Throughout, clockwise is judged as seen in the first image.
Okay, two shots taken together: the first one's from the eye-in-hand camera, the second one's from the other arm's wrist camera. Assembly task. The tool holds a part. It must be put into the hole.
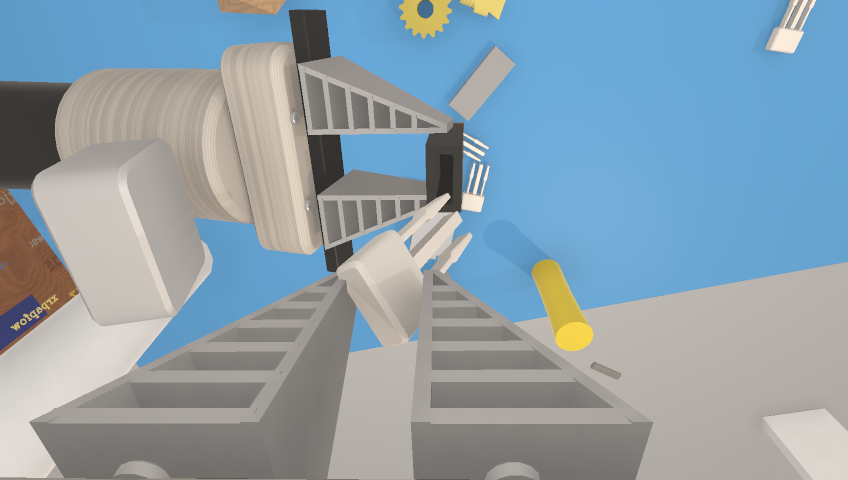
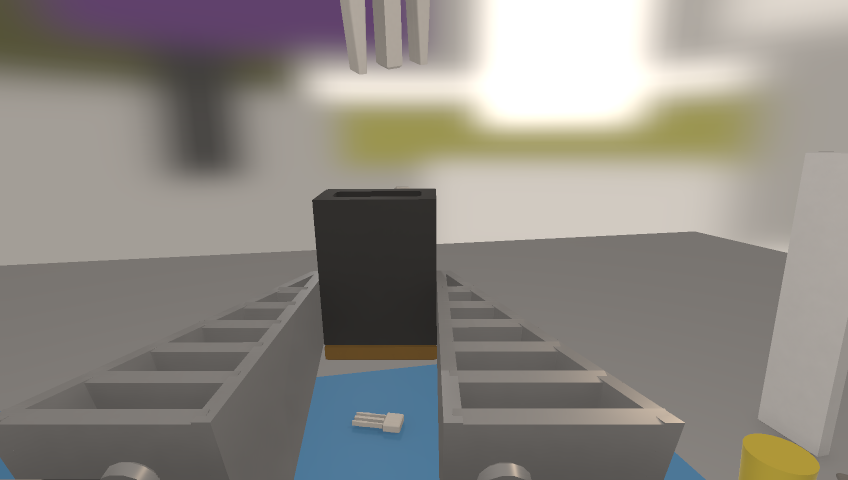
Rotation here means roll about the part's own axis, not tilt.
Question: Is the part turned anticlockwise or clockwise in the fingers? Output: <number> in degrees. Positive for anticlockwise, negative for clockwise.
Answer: 32
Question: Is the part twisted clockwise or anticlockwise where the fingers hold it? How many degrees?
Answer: Anticlockwise, 32 degrees
